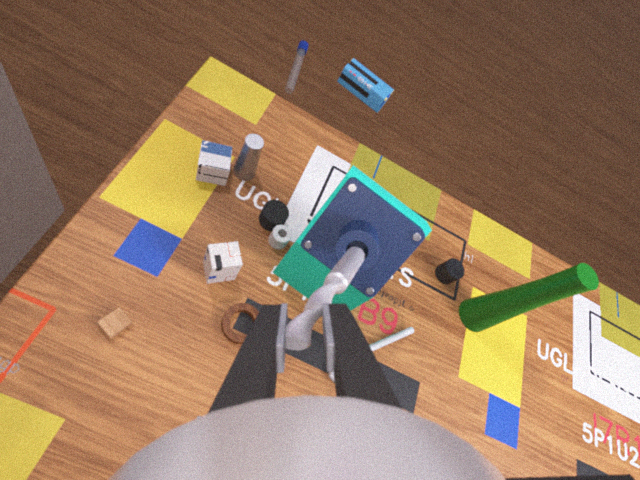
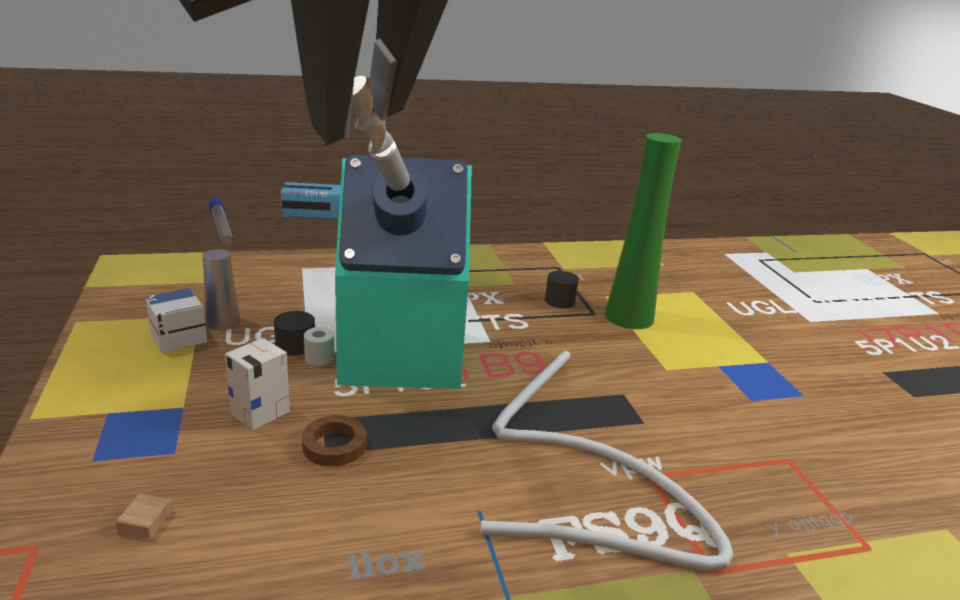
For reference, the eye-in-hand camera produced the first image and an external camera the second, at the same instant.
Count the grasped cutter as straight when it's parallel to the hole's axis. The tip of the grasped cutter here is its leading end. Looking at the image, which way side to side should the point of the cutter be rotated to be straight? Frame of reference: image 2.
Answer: Left

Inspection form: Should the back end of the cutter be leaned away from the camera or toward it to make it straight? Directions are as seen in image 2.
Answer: The back end should be leaned 5.4° away from the camera.

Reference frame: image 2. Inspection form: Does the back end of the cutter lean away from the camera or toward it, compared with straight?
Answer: The back end leans 5.4° toward the camera.

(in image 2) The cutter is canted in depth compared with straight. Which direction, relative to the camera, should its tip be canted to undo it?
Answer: Toward the camera
